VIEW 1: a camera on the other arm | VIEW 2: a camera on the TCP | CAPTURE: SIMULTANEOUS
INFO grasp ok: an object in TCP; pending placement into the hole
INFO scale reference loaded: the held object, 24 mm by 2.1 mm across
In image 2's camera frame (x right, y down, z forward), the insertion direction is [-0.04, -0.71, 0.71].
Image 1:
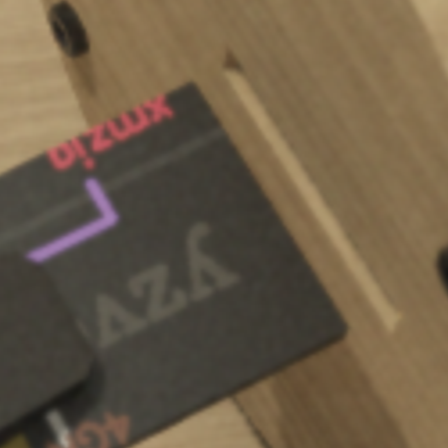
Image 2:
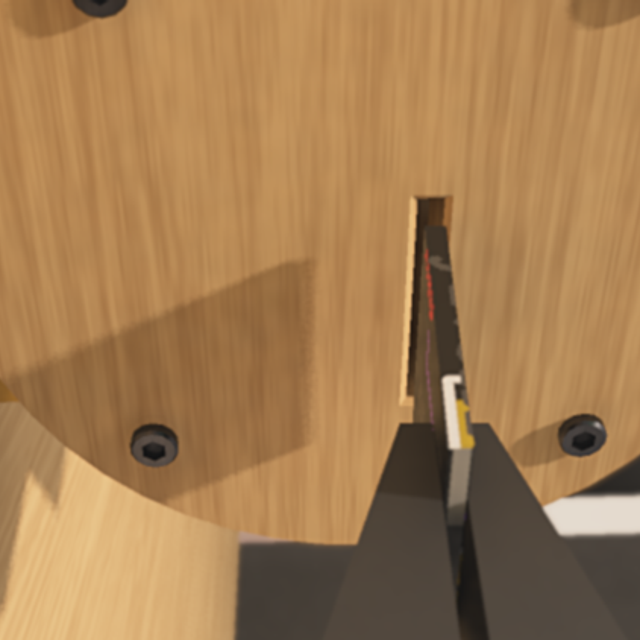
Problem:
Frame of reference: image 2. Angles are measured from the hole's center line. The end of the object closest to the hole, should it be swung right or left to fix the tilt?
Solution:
It should be swung left.
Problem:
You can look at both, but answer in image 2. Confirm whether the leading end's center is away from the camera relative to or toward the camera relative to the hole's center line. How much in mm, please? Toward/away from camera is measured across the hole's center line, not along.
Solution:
0 mm
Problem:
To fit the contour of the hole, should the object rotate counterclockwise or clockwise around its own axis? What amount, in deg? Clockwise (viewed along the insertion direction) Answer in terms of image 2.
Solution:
0.0°
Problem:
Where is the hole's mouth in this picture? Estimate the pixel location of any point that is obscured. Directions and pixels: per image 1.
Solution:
(309, 187)
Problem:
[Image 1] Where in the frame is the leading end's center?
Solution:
(269, 206)
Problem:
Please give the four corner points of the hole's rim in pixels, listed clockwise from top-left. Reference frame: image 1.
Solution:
(231, 56), (394, 310), (388, 323), (227, 72)
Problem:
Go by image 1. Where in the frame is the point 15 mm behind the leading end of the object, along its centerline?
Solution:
(102, 289)
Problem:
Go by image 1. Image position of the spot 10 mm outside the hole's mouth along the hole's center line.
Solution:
(199, 240)
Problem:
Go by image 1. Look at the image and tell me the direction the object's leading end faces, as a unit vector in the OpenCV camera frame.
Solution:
[0.89, -0.43, 0.18]
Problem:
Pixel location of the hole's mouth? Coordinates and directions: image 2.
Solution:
(424, 307)
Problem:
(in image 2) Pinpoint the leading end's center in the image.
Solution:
(428, 328)
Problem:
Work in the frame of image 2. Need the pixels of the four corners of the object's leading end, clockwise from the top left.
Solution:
(424, 224), (446, 224), (431, 419), (412, 419)
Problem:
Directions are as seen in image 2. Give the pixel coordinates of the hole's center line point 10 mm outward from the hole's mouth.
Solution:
(434, 367)
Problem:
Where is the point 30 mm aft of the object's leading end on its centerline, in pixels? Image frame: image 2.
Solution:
(448, 538)
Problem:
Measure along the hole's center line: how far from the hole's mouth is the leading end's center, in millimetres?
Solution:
4 mm
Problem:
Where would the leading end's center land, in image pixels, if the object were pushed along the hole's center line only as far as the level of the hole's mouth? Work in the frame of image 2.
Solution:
(424, 307)
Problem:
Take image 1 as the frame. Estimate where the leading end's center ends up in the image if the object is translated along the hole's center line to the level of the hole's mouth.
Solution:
(308, 187)
